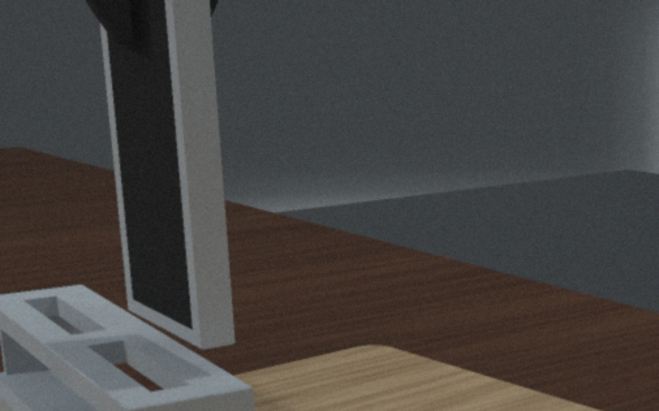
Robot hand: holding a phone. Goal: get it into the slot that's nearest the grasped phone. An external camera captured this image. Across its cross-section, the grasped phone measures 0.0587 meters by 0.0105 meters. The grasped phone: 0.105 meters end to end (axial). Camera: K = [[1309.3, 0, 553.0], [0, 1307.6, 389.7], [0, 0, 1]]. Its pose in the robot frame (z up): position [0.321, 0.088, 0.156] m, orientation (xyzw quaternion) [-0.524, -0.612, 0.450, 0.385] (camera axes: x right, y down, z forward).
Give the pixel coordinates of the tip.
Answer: [179, 327]
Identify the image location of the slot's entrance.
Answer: [136, 364]
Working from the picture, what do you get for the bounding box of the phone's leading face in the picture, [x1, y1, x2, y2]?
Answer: [131, 307, 232, 349]
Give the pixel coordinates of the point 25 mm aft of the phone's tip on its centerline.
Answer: [172, 247]
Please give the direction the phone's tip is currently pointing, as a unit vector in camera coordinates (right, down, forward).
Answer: [0.00, 0.95, 0.30]
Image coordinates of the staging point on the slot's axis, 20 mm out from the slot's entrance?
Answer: [129, 299]
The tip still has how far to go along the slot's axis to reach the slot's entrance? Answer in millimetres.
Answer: 8.3 mm
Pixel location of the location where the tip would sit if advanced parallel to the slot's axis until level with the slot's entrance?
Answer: [181, 353]
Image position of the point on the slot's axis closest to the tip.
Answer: [133, 337]
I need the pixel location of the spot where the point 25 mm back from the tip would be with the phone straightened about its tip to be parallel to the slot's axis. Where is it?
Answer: [172, 247]
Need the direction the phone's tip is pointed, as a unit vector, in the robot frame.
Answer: [0.00, 0.00, -1.00]
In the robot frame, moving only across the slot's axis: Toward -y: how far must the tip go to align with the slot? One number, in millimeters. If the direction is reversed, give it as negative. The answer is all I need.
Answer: 8.3
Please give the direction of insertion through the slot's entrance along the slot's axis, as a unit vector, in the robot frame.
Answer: [0.00, 0.00, -1.00]
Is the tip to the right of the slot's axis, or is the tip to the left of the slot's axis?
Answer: right
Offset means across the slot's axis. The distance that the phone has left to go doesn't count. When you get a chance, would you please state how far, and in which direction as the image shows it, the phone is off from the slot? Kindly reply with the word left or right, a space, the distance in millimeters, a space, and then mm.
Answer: right 13.5 mm
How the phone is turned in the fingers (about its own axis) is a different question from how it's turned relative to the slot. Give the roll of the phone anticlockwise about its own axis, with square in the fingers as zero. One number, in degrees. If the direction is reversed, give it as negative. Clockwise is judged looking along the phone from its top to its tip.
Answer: 13.7
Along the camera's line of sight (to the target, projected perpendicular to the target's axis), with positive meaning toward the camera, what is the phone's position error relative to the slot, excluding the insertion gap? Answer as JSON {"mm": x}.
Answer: {"mm": -8.8}
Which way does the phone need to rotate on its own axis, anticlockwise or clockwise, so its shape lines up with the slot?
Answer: clockwise
